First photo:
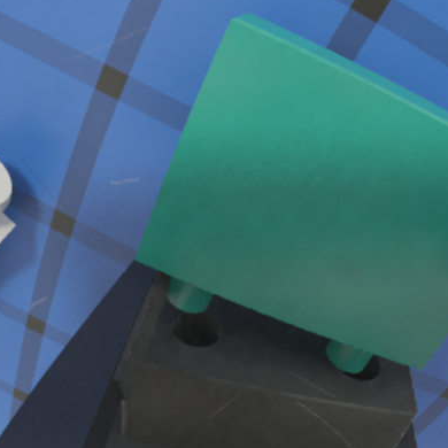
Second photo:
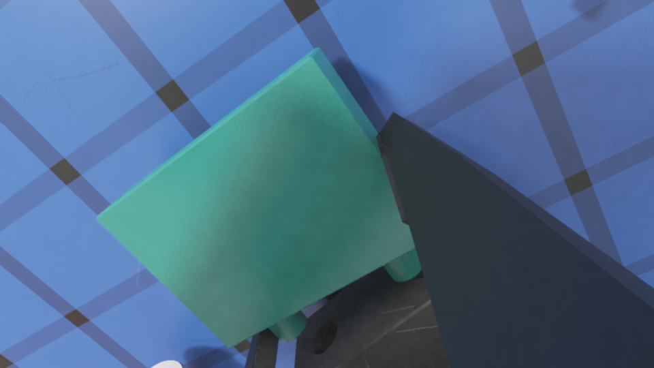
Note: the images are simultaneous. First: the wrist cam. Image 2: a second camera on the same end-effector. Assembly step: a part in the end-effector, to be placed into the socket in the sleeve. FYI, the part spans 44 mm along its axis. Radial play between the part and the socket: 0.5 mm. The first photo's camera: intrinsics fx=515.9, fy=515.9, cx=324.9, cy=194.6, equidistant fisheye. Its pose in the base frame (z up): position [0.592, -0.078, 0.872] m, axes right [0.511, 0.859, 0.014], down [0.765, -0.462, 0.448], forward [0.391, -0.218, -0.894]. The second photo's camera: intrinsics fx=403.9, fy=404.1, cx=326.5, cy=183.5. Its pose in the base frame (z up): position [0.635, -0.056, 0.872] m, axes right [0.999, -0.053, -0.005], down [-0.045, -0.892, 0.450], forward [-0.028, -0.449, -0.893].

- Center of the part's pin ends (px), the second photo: x=349, y=301
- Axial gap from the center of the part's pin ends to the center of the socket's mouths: 3.7 mm
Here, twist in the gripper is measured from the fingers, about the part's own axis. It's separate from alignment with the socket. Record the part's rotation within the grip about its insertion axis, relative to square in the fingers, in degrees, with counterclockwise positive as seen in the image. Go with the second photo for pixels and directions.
+2°
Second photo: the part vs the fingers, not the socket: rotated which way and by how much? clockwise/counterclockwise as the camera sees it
counterclockwise, 2°
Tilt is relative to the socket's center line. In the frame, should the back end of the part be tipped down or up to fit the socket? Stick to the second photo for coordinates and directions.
down
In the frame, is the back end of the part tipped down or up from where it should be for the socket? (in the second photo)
up
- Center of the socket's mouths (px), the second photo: x=371, y=300
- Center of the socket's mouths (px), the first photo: x=278, y=347
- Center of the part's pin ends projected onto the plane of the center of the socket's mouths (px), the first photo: x=262, y=347
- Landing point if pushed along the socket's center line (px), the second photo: x=362, y=310
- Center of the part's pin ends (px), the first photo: x=266, y=331
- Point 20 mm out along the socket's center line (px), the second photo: x=299, y=245
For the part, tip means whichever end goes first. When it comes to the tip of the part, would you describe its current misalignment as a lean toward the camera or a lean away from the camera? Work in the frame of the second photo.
Away
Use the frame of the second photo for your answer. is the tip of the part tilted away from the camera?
yes
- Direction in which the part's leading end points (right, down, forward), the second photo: [0.58, 0.76, 0.30]
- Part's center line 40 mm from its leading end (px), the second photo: x=221, y=148
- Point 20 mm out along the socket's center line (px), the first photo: x=308, y=253
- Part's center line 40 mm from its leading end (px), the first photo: x=386, y=114
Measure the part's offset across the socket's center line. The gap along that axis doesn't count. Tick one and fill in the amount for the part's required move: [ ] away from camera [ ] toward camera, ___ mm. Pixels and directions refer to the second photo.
Toward camera, 0.8 mm
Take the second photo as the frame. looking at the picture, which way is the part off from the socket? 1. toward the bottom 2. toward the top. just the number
1
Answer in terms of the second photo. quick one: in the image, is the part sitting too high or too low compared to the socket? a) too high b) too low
b
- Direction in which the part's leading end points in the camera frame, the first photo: [-0.45, 0.83, 0.33]
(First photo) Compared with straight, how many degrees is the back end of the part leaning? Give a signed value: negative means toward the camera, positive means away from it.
+5°
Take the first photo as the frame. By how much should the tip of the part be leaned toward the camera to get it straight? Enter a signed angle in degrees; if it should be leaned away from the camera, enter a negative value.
-5°
